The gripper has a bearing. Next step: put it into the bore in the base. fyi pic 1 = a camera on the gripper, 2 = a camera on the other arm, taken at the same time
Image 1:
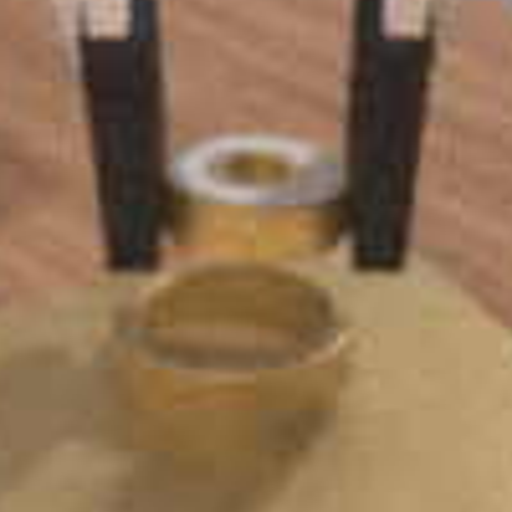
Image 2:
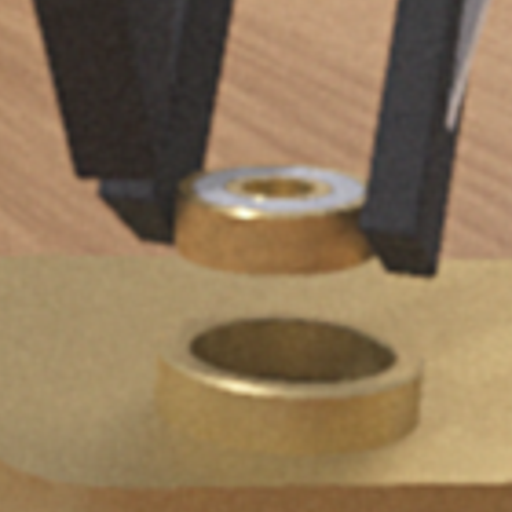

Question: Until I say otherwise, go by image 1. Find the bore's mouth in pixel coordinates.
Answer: (234, 310)
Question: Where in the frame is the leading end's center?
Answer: (254, 221)
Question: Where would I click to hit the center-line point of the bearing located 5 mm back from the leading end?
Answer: (256, 179)
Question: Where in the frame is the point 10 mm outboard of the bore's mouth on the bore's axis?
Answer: (234, 229)
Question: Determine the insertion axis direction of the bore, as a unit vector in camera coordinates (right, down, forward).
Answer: [0.00, 0.90, 0.44]
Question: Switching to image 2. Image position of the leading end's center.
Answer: (277, 247)
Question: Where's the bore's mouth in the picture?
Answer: (292, 349)
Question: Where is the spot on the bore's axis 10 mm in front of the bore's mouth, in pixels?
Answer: (299, 254)
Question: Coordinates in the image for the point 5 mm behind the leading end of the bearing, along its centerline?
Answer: (278, 199)
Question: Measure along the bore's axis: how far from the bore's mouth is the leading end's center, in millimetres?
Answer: 10.6 mm
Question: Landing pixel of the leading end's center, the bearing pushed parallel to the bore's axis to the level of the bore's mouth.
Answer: (269, 348)
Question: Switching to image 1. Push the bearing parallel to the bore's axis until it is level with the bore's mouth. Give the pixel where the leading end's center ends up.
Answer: (254, 306)
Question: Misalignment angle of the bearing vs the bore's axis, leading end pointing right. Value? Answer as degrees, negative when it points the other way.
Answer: -3
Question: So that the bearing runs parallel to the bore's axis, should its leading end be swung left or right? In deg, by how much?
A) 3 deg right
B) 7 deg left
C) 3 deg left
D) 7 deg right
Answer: A
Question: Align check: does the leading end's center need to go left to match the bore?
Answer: yes
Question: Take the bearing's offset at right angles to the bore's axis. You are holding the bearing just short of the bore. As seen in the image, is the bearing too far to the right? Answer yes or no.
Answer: Yes
